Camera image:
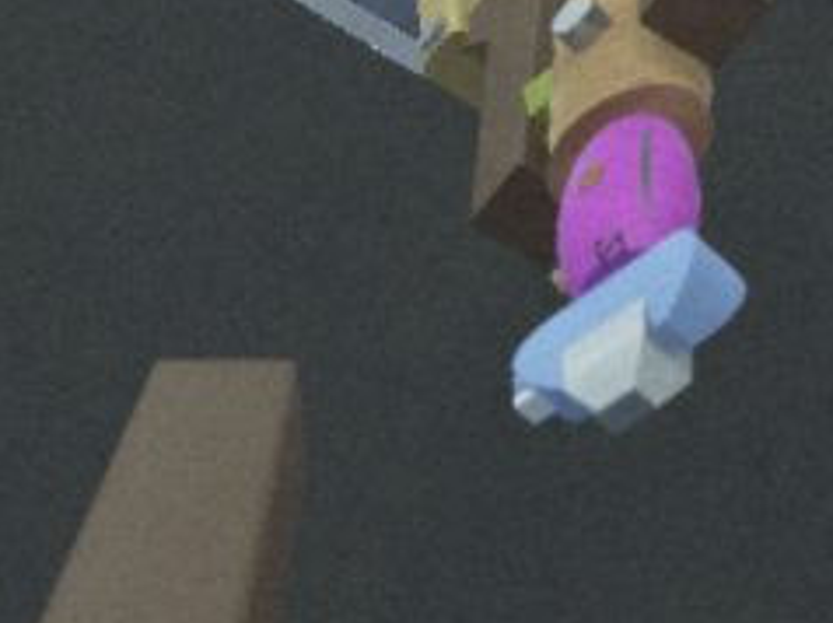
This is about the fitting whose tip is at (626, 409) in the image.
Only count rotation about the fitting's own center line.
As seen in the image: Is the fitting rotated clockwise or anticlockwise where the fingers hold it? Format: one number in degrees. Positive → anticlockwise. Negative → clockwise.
-14

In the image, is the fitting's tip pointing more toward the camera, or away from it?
Toward

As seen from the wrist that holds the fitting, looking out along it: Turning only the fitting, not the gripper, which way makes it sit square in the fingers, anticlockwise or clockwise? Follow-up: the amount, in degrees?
14° clockwise

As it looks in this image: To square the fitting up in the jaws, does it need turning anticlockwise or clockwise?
Anticlockwise
